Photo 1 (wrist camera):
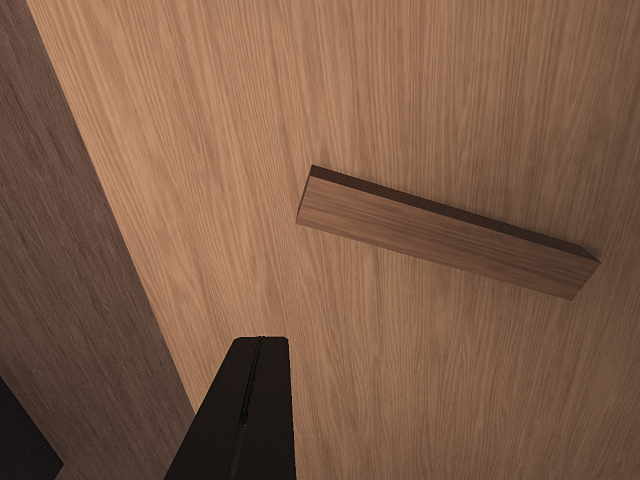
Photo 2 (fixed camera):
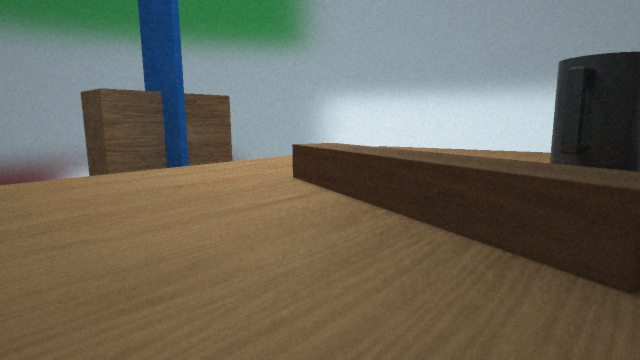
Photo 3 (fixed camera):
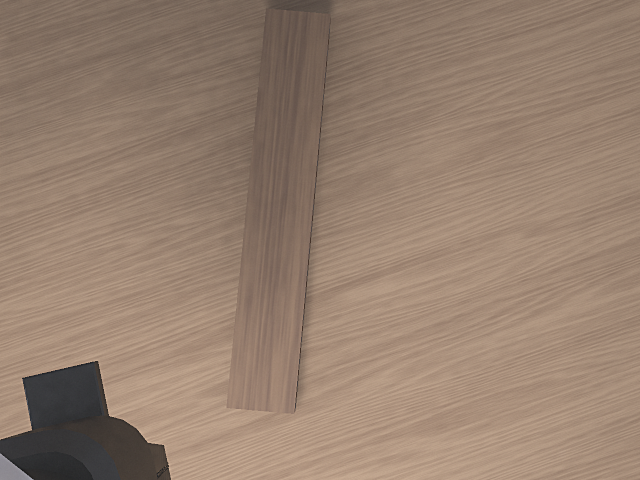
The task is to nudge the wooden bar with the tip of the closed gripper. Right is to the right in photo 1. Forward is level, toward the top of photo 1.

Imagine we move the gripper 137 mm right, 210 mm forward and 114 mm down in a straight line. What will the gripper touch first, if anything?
The mug
